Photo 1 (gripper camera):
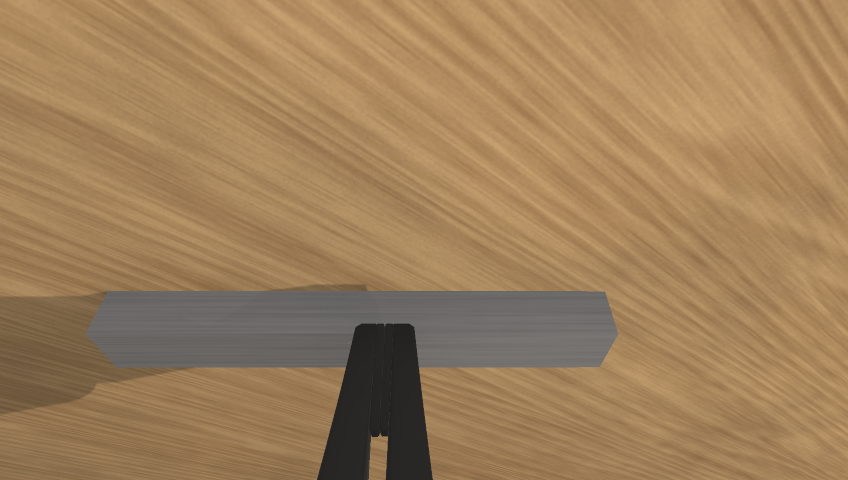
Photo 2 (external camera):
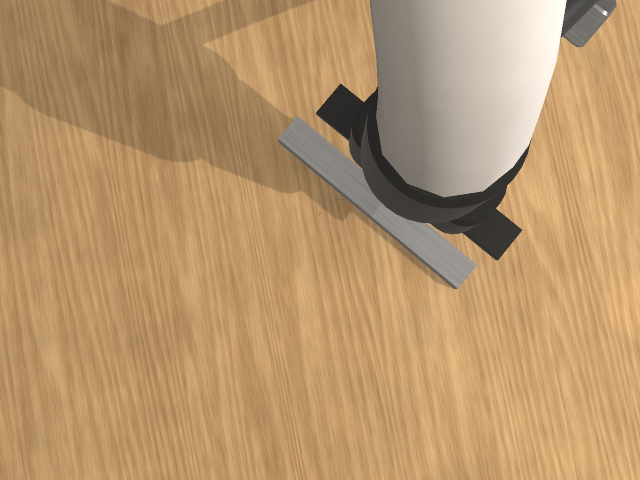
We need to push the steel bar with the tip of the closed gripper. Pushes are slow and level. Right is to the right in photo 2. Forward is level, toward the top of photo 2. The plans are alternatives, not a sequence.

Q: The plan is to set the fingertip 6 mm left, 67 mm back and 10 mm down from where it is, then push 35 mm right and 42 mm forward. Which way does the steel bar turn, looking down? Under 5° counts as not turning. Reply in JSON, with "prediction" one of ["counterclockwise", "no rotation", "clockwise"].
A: {"prediction": "counterclockwise"}

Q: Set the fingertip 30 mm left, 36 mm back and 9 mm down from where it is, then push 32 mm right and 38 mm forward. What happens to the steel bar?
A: It slides, and turns counterclockwise by about 20° (seen from above).

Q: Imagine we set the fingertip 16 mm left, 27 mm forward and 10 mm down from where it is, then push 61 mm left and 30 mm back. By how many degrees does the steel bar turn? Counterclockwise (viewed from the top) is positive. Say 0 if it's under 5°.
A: 32

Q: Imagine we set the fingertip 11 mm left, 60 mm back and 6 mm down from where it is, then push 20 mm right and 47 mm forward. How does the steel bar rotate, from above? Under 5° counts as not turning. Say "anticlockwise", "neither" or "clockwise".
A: anticlockwise

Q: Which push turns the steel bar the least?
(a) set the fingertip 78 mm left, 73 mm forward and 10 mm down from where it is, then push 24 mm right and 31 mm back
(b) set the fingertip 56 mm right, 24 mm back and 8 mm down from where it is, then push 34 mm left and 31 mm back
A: (a)
